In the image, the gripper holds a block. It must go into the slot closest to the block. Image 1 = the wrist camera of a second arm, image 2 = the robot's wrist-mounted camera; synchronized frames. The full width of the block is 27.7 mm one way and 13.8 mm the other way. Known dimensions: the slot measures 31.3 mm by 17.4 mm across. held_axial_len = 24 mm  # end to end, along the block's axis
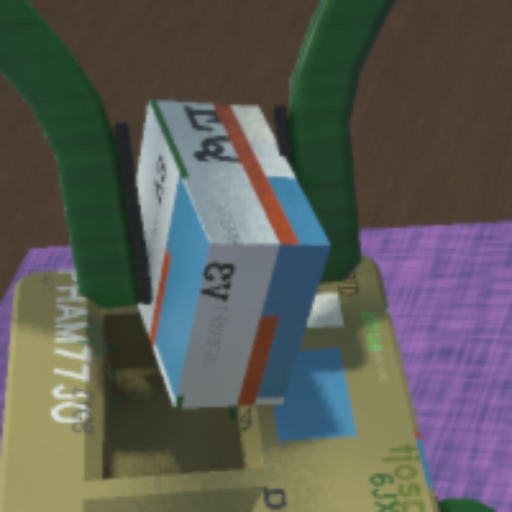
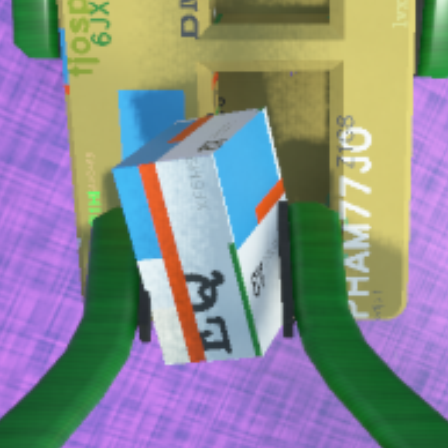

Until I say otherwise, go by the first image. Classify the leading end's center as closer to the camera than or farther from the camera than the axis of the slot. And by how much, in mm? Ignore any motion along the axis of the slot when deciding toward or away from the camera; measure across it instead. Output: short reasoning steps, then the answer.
The first image: leading end at (200, 332), slot at (169, 375)
The second image: leading end at (242, 203), slot at (272, 175)
Let g be the gap along the axis, d the offset away from the first image's camera, and s the offset to the right in the first image
s ≈ 4.4 mm
In the first image it looks 5.1 mm out along the axis: 0.75 g + 0.66 d - 0.01 s = 5.1
In the second image it looks 4.7 mm out along the axis: 0.31 g + 0.94 d + 0.14 s = 4.7
Solving: g = 4.3 mm, d = 2.9 mm
=> 2.9 mm farther
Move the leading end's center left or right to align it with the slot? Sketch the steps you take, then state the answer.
Leading end at (200, 332), slot at (169, 375)
Gap along the axis ≈ 4.4 mm
Pushed straight in, it lands at (202, 358)
Its miss has a component of 33.9 px right
Scale that way ≈ 7.77 px/mm
Offset = 33.9 / 7.77 = 4.4 mm
=> Left
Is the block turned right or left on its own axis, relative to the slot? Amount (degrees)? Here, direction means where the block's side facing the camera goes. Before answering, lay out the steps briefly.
Across its leading end, its midline runs from (147, 332) to (250, 331)
Matched to the slot, that would run from (145, 325) to (252, 338)
So it's rolled about 12° right
=> 12° right
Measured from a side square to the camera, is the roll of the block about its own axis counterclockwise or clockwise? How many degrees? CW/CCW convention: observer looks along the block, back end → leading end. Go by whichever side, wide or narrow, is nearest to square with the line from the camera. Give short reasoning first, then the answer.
Across its leading end, its midline runs from (147, 332) to (250, 331)
Square to the camera, that would run from (146, 319) to (252, 344)
So it's rolled about 23° counterclockwise
=> 23° counterclockwise
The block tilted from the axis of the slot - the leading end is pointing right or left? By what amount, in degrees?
13° left
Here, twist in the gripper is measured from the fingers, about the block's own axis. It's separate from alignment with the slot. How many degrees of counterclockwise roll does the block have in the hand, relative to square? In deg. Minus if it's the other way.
12
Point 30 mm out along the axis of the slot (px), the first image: (147, 167)
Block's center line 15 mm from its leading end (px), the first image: (222, 233)
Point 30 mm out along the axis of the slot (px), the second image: (263, 250)
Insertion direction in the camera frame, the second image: [0.02, -0.33, 0.94]
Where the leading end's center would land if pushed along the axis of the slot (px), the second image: (243, 194)
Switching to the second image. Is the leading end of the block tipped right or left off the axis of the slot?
Right
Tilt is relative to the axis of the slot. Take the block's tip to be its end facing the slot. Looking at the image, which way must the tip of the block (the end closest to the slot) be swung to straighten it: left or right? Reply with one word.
left
